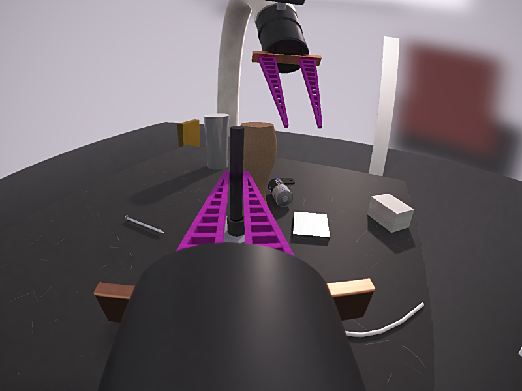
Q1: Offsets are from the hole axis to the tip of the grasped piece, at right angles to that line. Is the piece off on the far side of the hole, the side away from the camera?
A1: No

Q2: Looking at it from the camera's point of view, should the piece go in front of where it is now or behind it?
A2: behind
